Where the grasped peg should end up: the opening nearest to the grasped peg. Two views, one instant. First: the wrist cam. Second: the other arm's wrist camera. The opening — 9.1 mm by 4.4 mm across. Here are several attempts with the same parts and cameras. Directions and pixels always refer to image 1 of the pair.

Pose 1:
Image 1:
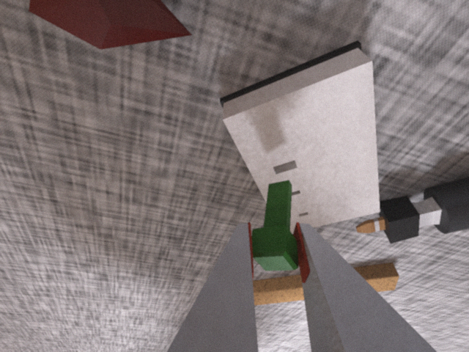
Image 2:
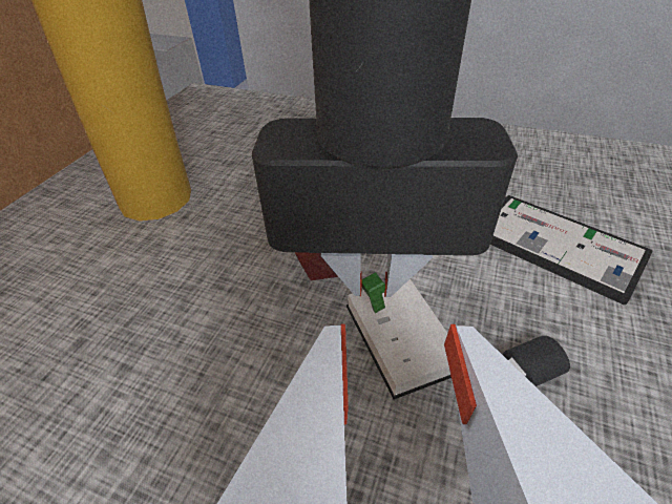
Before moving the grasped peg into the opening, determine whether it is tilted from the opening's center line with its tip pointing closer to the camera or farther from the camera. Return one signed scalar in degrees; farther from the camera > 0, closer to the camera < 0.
-2
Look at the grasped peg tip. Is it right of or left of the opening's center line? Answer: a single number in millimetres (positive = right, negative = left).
-3.1
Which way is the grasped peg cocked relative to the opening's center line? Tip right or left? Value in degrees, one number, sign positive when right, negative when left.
12
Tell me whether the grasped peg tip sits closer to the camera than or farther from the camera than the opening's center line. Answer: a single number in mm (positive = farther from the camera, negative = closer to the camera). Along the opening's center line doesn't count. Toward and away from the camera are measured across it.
-2.0
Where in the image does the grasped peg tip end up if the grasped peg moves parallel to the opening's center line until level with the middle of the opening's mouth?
(276, 165)
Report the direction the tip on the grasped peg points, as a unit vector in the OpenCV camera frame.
[0.19, -0.75, 0.64]
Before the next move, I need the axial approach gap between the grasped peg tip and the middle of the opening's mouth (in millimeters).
10.6 mm

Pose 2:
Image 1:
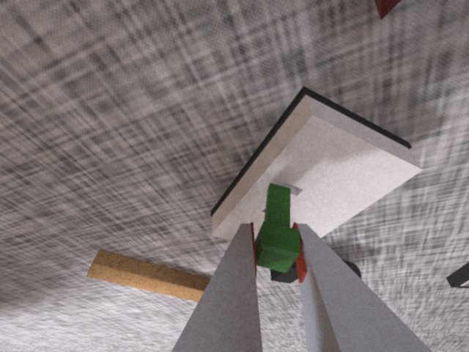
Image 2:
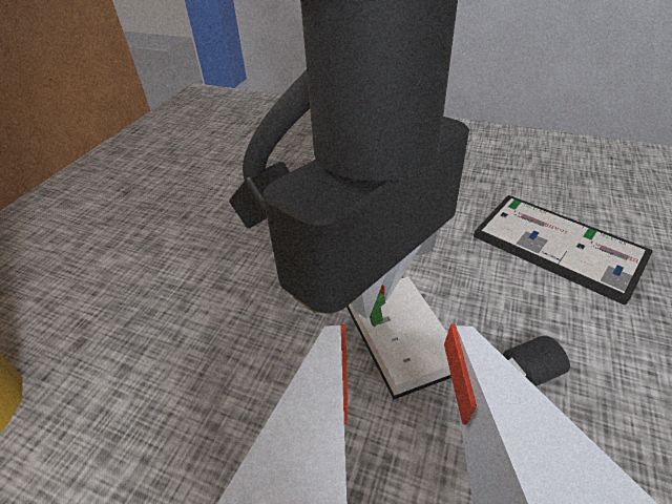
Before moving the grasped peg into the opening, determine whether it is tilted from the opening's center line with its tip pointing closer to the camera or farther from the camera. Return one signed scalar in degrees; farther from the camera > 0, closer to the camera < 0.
7
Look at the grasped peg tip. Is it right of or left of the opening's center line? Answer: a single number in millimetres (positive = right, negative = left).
-4.2
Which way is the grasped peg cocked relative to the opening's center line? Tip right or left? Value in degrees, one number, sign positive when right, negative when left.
7
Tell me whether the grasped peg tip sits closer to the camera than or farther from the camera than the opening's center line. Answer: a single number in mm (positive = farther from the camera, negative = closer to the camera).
-2.9
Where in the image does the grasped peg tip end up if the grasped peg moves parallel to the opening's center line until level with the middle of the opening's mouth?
(278, 186)
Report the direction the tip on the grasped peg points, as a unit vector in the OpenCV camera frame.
[0.18, -0.67, 0.72]
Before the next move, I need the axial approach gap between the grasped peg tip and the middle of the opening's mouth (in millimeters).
1.0 mm

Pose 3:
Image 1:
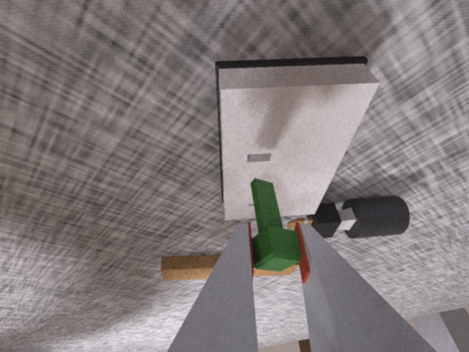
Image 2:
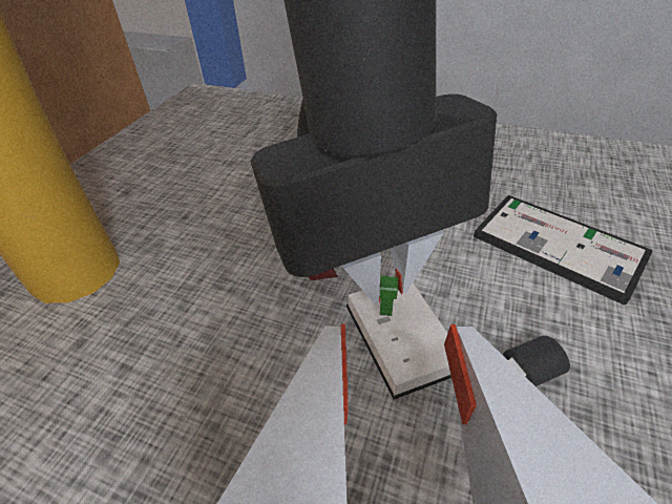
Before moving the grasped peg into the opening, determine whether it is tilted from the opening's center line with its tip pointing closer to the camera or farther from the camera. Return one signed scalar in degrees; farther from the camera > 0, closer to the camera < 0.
0
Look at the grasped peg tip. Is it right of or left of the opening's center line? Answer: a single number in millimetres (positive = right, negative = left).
-0.9
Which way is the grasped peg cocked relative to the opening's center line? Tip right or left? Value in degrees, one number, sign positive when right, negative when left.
0
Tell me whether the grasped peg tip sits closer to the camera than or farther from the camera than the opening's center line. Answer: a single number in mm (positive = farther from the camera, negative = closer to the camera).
2.4
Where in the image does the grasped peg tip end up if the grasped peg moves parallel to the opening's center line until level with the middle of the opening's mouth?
(257, 162)
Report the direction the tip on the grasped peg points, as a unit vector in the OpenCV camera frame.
[-0.08, -0.78, 0.62]
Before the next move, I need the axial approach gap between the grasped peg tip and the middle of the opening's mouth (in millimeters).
10.1 mm

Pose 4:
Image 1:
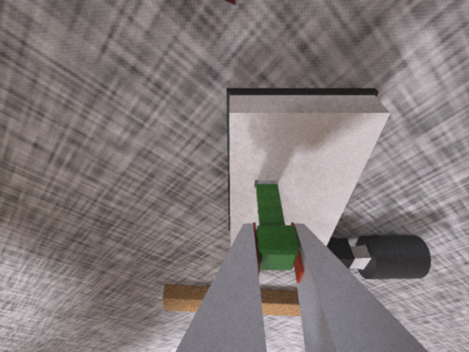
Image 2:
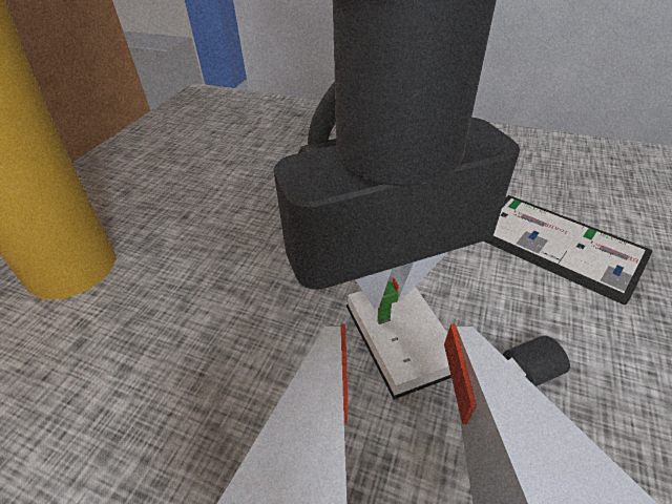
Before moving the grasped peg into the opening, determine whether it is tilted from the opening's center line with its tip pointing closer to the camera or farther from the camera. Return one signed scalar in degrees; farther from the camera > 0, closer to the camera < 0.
0
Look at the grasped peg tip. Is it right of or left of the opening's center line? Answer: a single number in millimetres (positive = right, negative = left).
0.0
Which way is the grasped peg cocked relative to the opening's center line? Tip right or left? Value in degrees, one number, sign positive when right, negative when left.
0
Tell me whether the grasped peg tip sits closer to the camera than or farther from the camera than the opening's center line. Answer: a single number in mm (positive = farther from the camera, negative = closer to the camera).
0.0
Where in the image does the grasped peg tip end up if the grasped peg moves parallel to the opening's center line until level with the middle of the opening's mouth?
(266, 183)
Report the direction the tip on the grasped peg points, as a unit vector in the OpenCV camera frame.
[0.00, -0.70, 0.72]
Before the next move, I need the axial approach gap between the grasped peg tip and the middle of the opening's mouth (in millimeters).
1.4 mm

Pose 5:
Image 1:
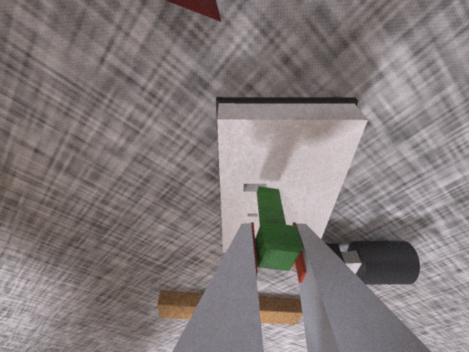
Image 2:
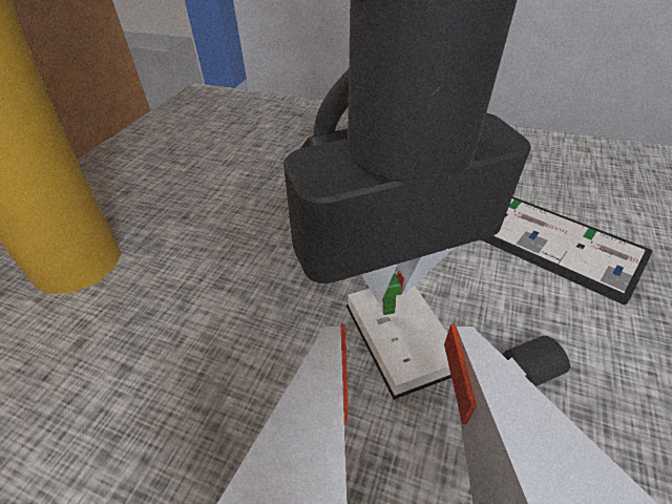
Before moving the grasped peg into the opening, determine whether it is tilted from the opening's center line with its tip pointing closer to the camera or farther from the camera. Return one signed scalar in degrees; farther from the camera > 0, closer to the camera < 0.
4
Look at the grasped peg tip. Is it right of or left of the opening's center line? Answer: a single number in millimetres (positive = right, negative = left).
4.8
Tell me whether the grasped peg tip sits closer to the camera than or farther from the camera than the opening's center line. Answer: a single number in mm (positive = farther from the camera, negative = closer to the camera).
-1.3
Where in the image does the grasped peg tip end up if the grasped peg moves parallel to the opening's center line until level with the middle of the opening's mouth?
(266, 184)
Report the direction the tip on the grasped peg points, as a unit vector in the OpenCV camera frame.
[0.02, -0.62, 0.79]
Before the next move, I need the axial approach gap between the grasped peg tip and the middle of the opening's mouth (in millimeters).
3.6 mm
